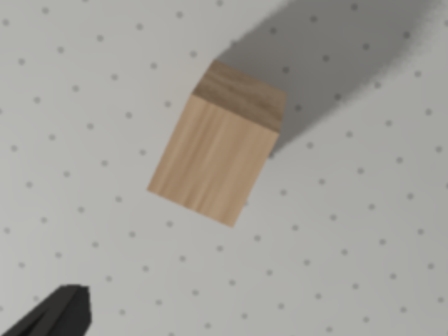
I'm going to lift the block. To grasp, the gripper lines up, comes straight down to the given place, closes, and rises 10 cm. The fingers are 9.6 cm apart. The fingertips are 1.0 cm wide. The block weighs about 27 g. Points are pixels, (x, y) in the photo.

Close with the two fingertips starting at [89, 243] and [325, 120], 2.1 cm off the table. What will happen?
It slips out as the fingers close.
